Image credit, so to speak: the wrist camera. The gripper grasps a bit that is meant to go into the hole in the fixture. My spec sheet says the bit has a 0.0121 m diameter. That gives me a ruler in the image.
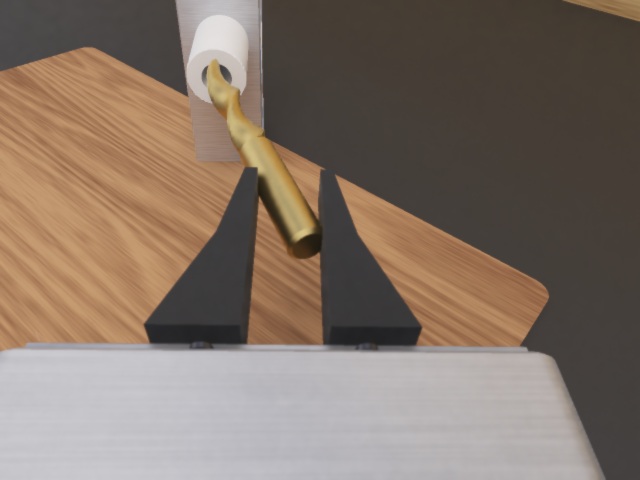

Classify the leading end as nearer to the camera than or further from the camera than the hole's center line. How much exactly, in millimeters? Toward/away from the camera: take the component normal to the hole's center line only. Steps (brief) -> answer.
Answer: Leading end at (213, 72), hole at (216, 78)
Gap along the axis ≈ 3.0 mm
Pushed straight in, it lands at (213, 69)
Its miss has a component of 7.7 px nearer to the camera
Scale that way ≈ 2.2 px/mm
Offset = 7.7 / 2.2 = 3.5 mm
So: nearer, 3.5 mm

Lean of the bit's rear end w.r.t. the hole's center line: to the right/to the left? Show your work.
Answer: Leading end at (213, 72)
50 mm back along its center line: (247, 135)
If it were straight, that would be at (202, 136)
The difference has a component of 44.4 px to the right
At about 2.93 px/mm, that's 44.4 / 2.93 = 15.2 mm
Its rear end leans asin(15.2 / 50) = 18° that way, so its leading end points to the left
So: right

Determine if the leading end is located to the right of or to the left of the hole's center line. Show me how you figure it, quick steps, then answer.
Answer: Leading end at (213, 72), hole at (216, 78)
Gap along the axis ≈ 3.0 mm
Pushed straight in, it lands at (213, 69)
Its miss has a component of 4.2 px to the left
Scale that way ≈ 2.43 px/mm
Offset = 4.2 / 2.43 = 1.7 mm
So: left
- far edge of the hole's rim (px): (214, 91)
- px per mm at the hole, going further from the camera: 2.2
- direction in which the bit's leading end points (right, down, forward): [-0.39, -0.67, 0.64]
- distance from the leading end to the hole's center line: 3.9 mm
